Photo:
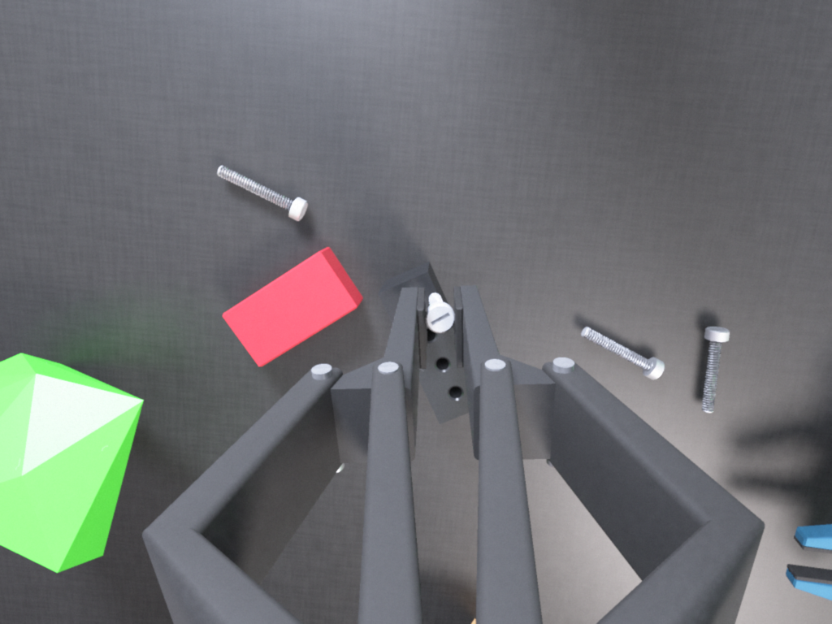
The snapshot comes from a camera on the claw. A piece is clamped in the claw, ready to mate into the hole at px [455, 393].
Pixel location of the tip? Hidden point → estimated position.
[434, 299]

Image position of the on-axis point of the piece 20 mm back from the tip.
[437, 308]

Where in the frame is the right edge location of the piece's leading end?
[441, 298]

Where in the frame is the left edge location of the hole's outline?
[449, 393]

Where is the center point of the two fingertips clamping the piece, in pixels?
[440, 315]

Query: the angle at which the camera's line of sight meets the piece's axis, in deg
10°

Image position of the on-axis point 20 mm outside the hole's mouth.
[457, 413]

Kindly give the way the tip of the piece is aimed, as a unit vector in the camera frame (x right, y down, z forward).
[-0.02, -0.18, 0.98]

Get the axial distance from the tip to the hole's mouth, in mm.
3.1 mm

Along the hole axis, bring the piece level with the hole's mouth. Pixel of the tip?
[435, 297]

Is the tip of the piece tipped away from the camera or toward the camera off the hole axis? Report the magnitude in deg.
Away, 3°

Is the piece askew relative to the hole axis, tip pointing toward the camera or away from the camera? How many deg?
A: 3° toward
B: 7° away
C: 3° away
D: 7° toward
C

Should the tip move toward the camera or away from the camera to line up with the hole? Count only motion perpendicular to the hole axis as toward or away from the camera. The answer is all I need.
Away

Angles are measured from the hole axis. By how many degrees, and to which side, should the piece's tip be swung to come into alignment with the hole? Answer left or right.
3 degrees, right

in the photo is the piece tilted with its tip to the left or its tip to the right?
left

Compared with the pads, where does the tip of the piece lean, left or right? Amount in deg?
Left, 3°
